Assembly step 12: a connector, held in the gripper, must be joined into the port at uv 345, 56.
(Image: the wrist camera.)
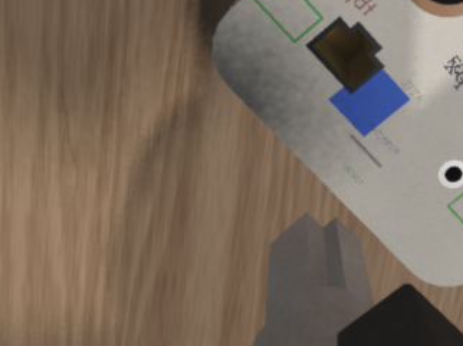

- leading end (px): (317, 254)
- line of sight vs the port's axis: 18.4°
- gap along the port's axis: 0.0392 m
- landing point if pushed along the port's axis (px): (317, 124)
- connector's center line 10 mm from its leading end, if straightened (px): (318, 314)

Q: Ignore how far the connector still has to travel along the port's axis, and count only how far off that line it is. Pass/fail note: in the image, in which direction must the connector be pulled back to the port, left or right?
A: Right

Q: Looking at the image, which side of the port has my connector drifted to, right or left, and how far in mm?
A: Left, 6.8 mm

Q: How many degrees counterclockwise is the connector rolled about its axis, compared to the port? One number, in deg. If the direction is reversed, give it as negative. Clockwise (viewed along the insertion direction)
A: 1.4

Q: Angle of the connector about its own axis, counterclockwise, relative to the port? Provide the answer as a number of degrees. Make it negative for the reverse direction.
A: 1.4

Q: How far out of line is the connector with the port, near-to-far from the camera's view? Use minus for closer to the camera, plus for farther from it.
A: +14.5 mm

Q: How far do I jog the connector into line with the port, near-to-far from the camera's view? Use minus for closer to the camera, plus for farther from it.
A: -14.5 mm

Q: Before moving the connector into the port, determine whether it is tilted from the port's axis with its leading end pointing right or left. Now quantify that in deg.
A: 3.0° left

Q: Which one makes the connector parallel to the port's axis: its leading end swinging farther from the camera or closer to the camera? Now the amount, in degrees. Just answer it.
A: 2.4° closer
